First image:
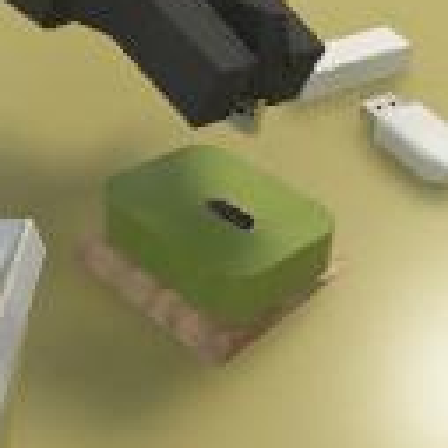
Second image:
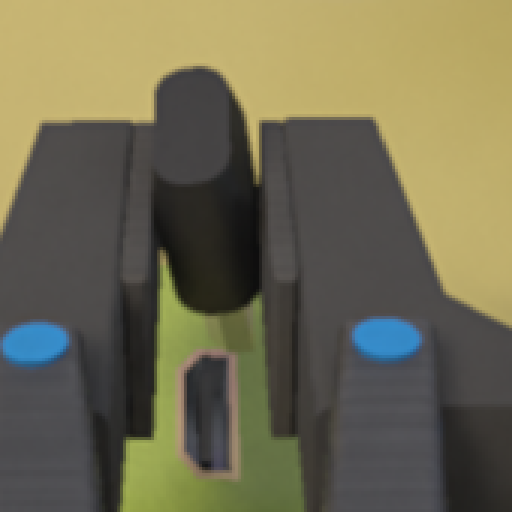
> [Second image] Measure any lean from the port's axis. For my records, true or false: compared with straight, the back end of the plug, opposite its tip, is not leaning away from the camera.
True
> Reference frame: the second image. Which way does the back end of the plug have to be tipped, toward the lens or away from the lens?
Away from the lens
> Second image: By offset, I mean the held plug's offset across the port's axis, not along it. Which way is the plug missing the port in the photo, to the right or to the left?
It's missing it to the right.
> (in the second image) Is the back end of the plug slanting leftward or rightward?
It slants leftward.
